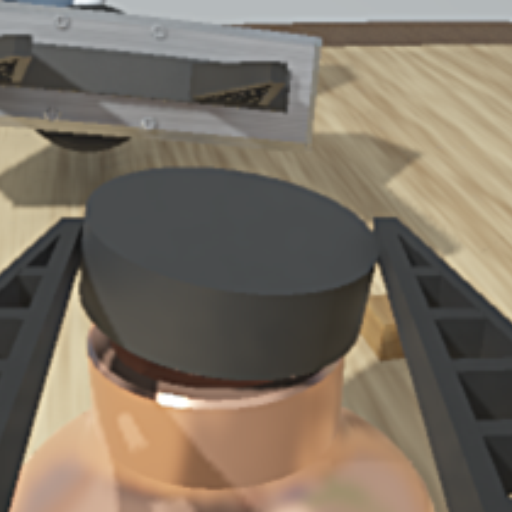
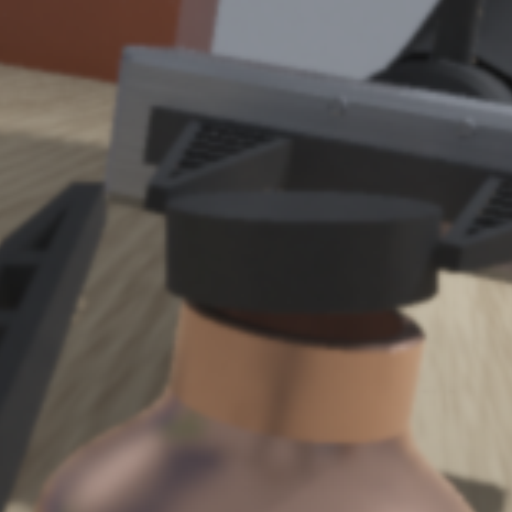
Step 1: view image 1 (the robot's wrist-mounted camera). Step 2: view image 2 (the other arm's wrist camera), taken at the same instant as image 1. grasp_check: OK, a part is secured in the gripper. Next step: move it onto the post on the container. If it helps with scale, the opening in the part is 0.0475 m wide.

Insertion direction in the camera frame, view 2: [-0.16, 0.98, 0.13]
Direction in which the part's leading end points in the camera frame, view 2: [-0.03, 1.00, 0.09]
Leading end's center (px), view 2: [302, 288]
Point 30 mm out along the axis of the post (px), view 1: [215, 172]
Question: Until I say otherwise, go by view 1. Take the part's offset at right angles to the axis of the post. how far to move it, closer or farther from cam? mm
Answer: closer, 3 mm
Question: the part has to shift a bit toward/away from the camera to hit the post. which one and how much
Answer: toward, 3 mm
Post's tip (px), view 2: [305, 309]
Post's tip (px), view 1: [216, 330]
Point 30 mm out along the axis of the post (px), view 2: [331, 154]
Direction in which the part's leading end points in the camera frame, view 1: [-0.14, 0.91, 0.40]
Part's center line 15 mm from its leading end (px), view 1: [232, 225]
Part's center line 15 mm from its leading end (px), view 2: [304, 208]
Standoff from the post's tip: 5 mm
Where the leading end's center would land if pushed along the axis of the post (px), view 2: [298, 311]
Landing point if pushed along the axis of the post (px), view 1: [220, 323]
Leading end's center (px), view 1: [220, 301]
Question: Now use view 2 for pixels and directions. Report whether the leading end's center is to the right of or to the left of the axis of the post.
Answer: Left
